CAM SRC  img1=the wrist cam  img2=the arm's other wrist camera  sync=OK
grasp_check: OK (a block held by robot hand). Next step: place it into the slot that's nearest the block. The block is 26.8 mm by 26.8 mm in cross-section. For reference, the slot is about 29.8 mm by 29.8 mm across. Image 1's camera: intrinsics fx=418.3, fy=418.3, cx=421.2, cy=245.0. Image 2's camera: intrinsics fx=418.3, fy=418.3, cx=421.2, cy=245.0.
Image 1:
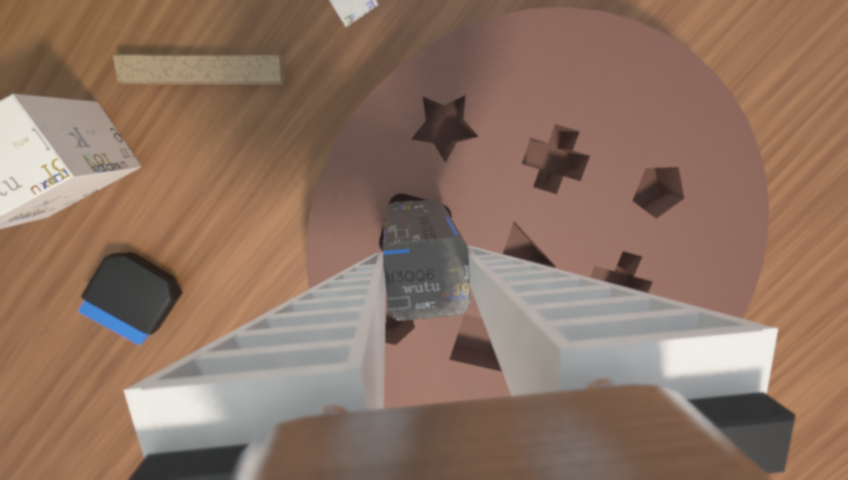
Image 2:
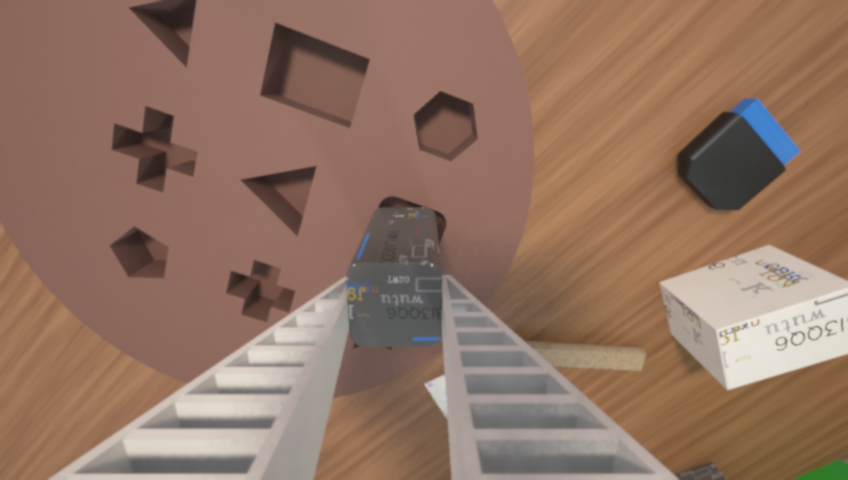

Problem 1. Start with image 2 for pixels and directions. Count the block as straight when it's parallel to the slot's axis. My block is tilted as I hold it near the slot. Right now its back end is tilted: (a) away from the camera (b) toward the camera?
b
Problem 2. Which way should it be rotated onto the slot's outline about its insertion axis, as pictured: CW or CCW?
CW
